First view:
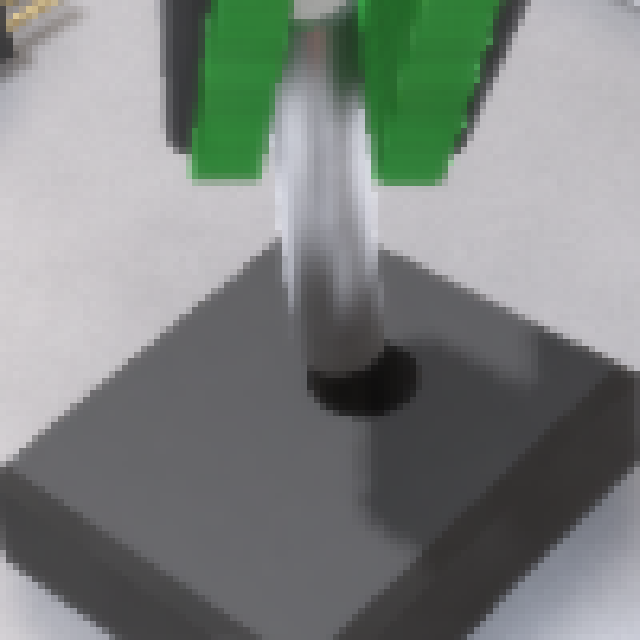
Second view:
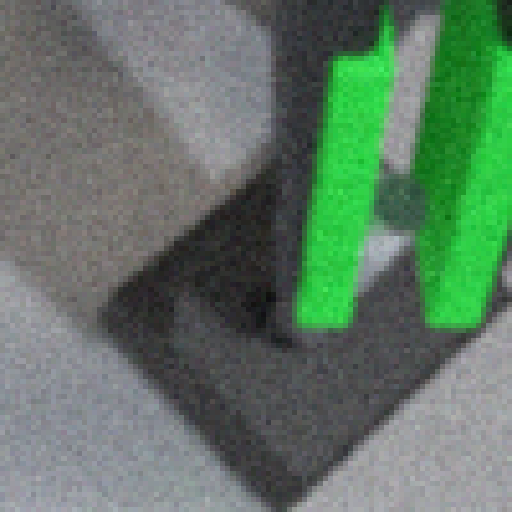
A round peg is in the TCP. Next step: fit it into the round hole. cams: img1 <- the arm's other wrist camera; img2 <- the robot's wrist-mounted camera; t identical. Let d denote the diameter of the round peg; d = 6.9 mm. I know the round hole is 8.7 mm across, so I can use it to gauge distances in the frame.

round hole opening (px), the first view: [363, 377]
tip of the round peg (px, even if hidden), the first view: [339, 347]
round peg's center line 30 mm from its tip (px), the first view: [308, 33]
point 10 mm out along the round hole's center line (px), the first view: [354, 282]
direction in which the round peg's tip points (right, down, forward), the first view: [0.18, 0.78, 0.60]
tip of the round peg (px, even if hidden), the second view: [304, 315]
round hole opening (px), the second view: [285, 315]
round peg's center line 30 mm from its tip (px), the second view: [387, 214]
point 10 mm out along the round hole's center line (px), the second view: [308, 285]
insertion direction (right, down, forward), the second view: [-0.15, 0.35, 0.93]
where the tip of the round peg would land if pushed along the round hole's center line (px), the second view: [298, 323]
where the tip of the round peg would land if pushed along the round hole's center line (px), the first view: [341, 371]

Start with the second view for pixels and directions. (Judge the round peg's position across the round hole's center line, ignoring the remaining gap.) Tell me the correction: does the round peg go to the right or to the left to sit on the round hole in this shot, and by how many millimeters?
To the left, 1.5 millimeters

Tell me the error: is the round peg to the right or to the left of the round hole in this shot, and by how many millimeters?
To the right, 1.5 millimeters

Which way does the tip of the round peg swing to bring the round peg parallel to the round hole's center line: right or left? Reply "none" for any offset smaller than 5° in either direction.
none

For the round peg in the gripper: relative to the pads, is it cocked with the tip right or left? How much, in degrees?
left, 9.9°

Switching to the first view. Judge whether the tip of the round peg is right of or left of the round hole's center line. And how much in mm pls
left, 1.6 mm

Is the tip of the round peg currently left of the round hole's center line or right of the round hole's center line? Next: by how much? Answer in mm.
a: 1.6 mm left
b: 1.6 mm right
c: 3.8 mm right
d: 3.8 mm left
a
